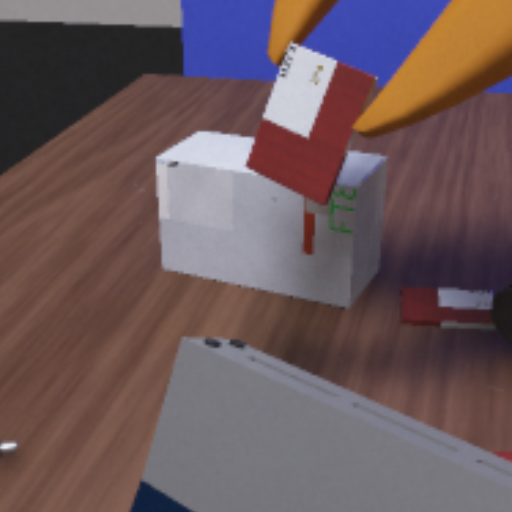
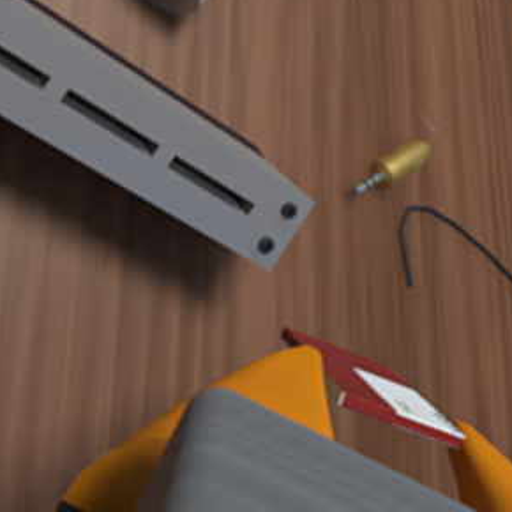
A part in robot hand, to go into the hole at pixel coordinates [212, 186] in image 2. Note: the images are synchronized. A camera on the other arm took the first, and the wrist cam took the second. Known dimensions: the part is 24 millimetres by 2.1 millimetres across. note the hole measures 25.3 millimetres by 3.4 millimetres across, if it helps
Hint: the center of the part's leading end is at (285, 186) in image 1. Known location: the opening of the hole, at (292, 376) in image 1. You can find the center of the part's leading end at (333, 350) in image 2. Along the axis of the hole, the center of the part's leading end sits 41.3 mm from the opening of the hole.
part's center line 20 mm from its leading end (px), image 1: (314, 108)
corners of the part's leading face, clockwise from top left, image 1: (244, 167), (248, 167), (326, 205), (323, 205)
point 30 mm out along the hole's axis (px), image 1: (331, 252)
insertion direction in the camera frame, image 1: [-0.27, 0.95, 0.17]
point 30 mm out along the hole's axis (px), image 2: (252, 235)
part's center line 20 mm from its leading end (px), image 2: (373, 391)
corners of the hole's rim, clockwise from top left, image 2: (175, 154), (255, 204), (247, 216), (166, 166)
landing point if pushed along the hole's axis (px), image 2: (263, 263)
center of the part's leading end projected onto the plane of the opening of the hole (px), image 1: (238, 342)

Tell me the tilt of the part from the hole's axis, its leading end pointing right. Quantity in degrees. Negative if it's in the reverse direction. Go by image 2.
4

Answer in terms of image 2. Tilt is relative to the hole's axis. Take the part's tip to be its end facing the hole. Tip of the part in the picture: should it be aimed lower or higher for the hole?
higher

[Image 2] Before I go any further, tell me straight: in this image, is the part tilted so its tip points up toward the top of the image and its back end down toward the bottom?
No

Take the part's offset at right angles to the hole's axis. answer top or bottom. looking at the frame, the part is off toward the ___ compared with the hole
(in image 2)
bottom

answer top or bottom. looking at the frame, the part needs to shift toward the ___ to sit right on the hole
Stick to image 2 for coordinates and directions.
top

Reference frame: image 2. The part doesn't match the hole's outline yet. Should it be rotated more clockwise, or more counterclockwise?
It should be rotated more clockwise.

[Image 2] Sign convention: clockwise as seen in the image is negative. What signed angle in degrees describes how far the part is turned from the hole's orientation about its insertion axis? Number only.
8

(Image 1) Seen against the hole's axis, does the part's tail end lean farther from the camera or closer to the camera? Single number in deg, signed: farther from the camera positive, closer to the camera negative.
-11

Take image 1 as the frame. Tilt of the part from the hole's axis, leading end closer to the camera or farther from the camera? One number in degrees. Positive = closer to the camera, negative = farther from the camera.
-11

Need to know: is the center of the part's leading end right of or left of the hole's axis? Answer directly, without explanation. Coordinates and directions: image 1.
left

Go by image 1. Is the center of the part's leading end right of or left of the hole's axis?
left
